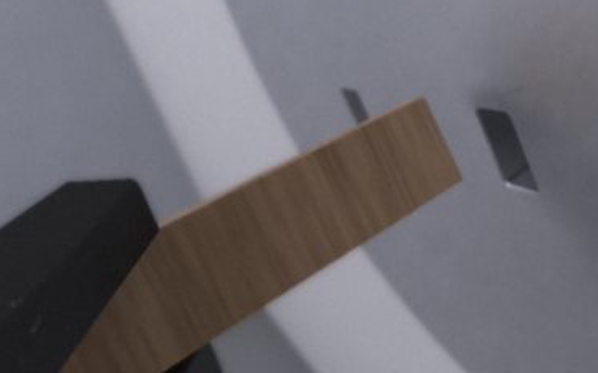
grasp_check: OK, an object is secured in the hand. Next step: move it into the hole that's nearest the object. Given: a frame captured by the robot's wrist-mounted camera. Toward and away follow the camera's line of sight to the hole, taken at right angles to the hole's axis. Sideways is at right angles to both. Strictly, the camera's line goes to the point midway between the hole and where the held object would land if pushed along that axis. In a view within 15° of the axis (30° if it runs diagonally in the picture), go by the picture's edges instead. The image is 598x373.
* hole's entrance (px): [506, 150]
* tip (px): [431, 140]
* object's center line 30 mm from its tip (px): [147, 300]
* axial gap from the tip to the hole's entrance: 7 mm
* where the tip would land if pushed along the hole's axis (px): [478, 110]
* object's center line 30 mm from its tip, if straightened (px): [157, 316]

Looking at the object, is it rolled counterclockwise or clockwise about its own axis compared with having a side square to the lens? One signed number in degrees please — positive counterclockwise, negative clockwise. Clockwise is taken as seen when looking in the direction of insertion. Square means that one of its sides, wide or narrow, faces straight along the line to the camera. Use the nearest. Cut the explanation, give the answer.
-8.4

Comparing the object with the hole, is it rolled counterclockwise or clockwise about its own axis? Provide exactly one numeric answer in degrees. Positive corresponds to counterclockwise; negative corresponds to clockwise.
12.0

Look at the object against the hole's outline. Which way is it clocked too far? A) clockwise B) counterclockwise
B

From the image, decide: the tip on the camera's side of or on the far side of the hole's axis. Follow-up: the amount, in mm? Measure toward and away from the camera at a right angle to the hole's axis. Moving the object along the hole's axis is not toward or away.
0 mm

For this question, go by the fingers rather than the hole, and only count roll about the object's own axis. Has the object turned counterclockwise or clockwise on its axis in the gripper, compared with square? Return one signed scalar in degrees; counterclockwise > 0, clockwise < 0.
28.7
